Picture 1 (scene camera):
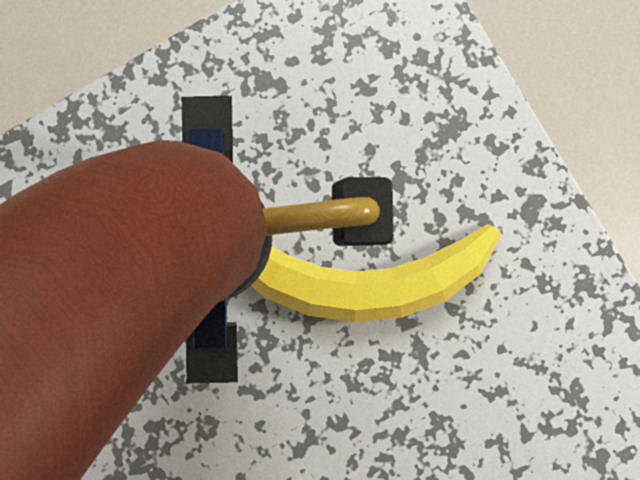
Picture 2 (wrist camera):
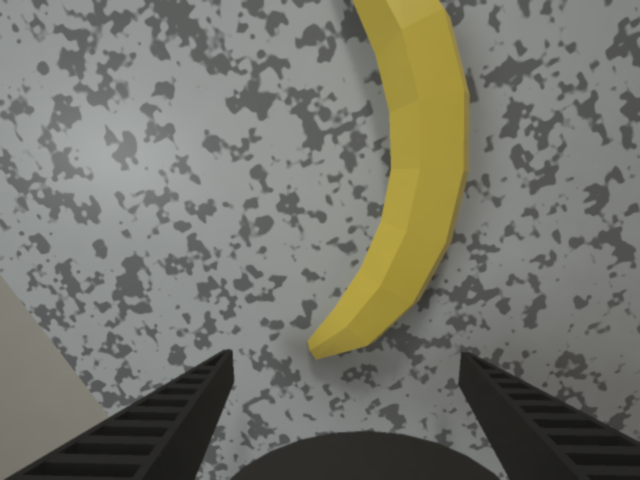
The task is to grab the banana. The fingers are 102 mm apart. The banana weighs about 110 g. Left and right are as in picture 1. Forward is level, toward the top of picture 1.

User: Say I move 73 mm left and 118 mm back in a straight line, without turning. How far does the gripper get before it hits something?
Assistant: All the way
